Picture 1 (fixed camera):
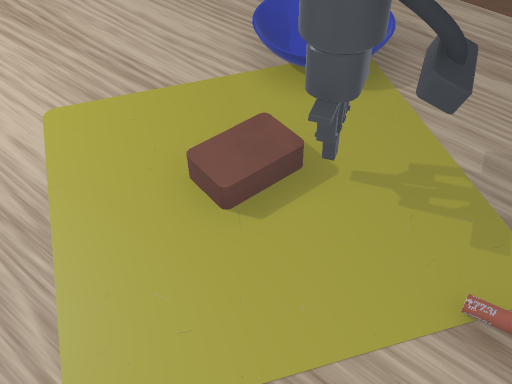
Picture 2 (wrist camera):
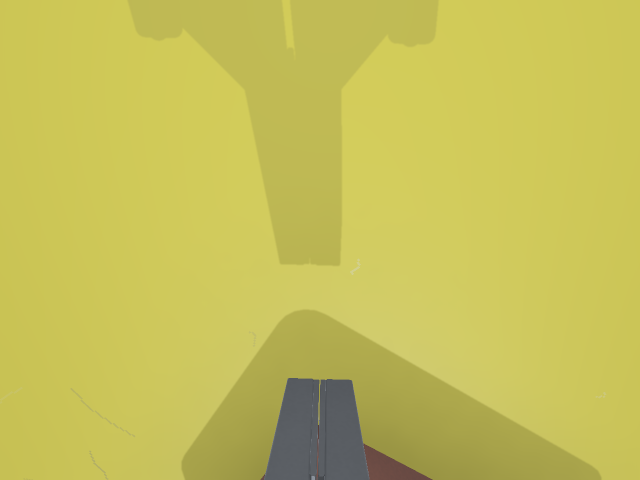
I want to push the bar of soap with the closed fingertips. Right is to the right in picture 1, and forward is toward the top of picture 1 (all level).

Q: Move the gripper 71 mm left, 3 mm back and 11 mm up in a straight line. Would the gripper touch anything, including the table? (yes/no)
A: yes
